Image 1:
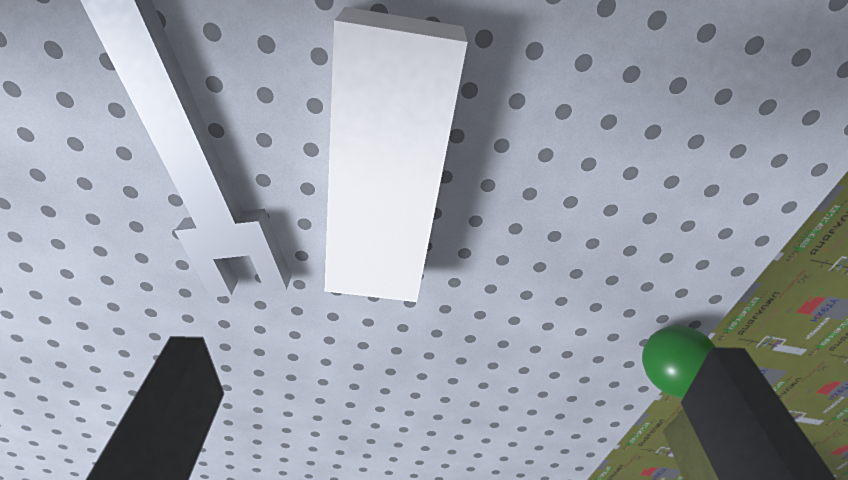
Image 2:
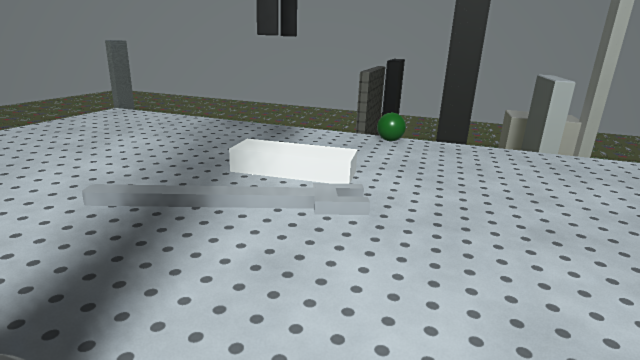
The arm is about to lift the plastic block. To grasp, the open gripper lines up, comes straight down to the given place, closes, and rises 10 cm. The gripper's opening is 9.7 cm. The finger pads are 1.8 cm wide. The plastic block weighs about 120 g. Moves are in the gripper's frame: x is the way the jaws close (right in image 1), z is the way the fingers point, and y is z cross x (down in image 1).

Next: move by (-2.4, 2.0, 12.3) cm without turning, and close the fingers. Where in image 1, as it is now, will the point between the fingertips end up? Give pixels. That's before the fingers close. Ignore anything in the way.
(385, 170)

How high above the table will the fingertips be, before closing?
1.0 cm

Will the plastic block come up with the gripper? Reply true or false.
true

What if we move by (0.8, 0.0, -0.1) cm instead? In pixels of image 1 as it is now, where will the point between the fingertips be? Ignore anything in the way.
(496, 371)

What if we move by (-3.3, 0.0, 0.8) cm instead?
(303, 334)

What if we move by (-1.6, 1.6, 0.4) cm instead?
(379, 398)
